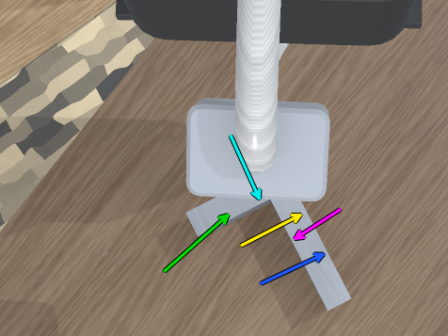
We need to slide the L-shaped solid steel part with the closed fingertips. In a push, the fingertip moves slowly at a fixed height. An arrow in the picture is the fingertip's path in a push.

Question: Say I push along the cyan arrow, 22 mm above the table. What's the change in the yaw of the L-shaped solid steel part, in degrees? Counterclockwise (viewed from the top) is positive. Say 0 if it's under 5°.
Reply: 0
